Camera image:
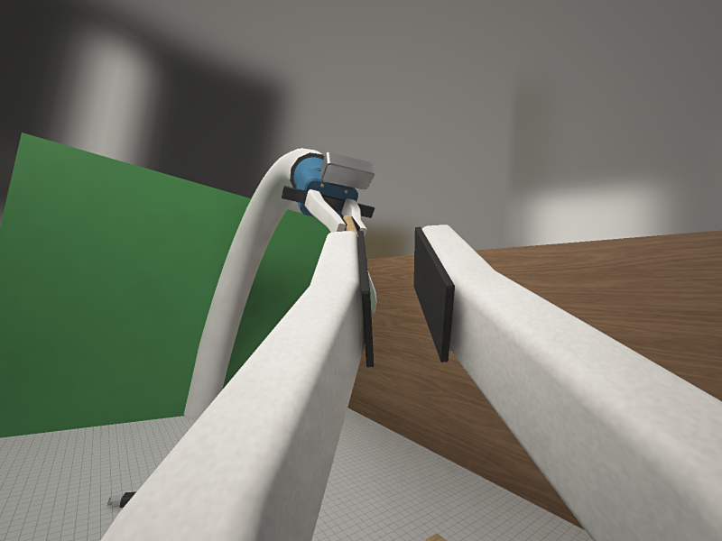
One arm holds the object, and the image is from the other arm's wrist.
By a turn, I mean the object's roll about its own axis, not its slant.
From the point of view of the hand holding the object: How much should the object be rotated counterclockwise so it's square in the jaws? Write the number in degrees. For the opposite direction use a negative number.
15
